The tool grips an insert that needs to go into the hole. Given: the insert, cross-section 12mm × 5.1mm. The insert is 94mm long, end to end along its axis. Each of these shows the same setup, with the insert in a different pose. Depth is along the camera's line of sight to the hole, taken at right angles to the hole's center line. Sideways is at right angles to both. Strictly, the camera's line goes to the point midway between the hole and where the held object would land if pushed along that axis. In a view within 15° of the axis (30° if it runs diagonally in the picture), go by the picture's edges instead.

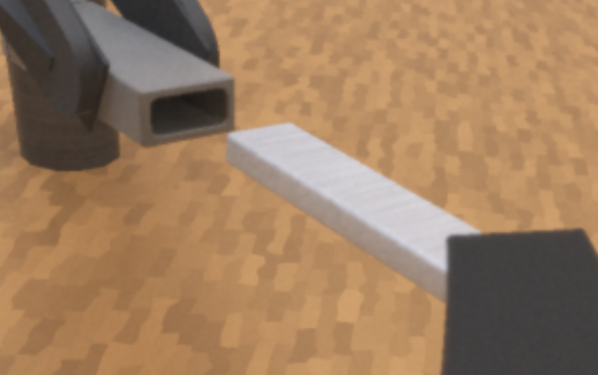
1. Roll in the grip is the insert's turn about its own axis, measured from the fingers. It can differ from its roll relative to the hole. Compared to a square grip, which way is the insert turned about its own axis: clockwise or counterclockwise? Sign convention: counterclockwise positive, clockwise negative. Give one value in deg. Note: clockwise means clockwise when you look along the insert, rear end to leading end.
-10
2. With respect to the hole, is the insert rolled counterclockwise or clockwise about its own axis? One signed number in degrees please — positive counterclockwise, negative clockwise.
-1
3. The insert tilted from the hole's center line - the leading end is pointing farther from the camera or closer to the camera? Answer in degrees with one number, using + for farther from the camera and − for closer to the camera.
-1

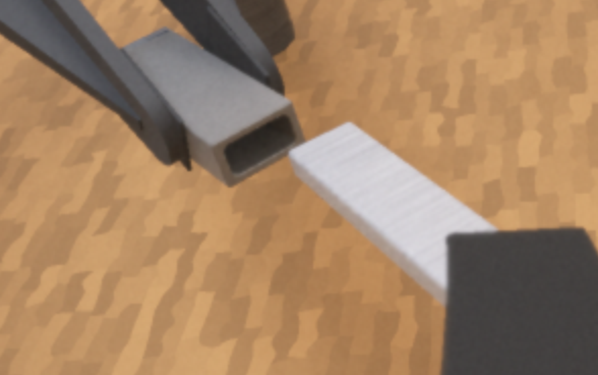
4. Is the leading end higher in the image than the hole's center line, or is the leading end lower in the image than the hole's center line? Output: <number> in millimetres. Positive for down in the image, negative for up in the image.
-5.1
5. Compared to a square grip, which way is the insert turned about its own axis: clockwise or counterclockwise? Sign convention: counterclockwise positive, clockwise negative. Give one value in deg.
+12
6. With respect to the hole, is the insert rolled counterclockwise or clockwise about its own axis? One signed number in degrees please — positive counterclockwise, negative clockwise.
0
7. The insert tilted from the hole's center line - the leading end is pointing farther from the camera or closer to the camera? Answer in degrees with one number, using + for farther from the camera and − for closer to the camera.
+6

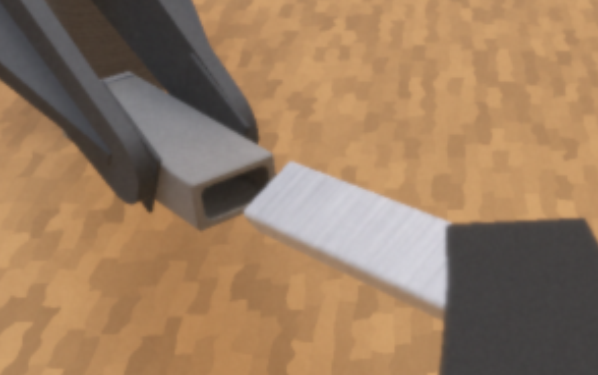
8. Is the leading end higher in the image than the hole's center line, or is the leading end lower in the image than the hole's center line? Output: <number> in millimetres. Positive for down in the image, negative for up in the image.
-2.7
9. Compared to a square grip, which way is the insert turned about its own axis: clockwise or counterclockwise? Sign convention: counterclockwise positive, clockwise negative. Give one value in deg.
+27
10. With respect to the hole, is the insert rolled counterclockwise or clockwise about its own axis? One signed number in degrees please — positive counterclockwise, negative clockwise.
+27
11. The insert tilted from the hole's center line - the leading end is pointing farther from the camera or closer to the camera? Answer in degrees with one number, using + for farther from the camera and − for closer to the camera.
+7

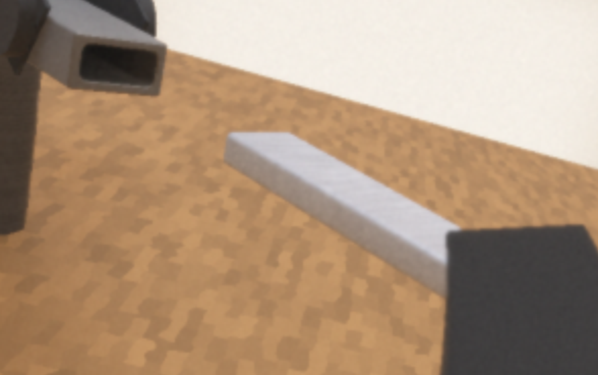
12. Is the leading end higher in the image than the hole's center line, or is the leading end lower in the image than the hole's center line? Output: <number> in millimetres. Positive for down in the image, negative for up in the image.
+0.3
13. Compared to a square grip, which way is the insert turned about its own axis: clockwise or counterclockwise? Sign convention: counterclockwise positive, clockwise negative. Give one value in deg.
-19
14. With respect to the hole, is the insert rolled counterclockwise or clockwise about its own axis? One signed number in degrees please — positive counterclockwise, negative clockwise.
+3
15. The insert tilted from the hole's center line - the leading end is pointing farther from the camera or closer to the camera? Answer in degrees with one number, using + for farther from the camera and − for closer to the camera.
0

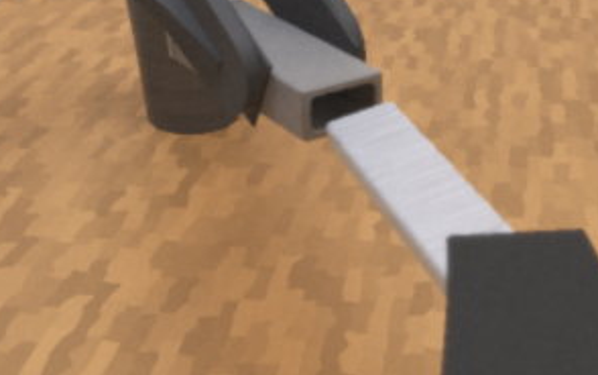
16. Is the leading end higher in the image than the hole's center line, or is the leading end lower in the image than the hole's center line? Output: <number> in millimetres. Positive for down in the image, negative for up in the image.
+1.2
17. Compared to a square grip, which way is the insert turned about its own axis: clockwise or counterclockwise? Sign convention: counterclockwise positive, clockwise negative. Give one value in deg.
+10
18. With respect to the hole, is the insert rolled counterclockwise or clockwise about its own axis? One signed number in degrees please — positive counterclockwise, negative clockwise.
+12
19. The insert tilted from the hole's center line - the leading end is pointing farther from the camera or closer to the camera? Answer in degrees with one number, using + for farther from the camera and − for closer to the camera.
+12

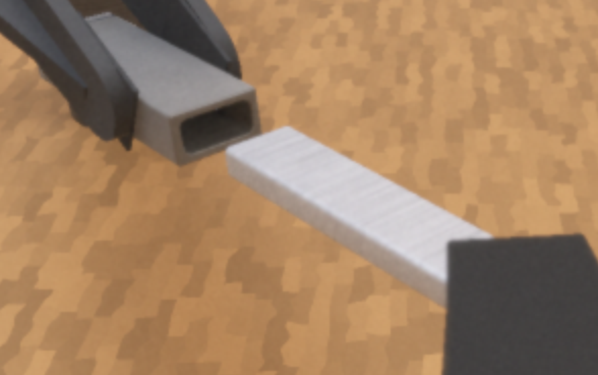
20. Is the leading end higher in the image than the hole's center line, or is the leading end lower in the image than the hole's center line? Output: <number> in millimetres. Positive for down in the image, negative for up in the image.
0.0
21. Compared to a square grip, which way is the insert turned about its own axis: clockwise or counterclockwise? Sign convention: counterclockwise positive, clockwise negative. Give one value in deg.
0
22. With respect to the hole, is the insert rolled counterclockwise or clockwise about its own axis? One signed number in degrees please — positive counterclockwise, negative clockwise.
0
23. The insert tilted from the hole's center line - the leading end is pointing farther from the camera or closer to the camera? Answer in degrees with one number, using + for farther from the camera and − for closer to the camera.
0

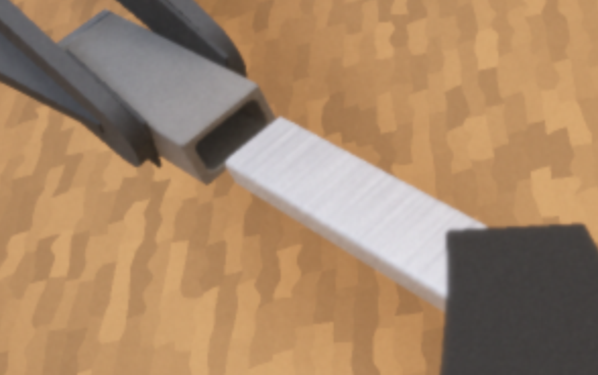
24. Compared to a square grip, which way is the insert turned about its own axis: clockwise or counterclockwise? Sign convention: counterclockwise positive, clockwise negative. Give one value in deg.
+20
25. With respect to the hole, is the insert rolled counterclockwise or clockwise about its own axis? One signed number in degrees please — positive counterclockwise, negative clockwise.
0
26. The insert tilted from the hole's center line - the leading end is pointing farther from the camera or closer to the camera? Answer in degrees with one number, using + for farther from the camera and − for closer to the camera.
0

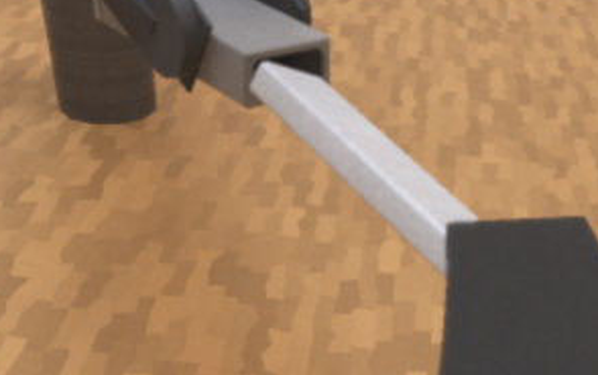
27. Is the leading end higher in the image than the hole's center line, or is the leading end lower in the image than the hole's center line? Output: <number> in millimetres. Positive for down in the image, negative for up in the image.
+1.9
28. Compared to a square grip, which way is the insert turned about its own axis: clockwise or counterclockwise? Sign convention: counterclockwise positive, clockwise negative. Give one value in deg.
-30
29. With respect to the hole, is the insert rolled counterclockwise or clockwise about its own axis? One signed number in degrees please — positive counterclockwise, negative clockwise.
-24
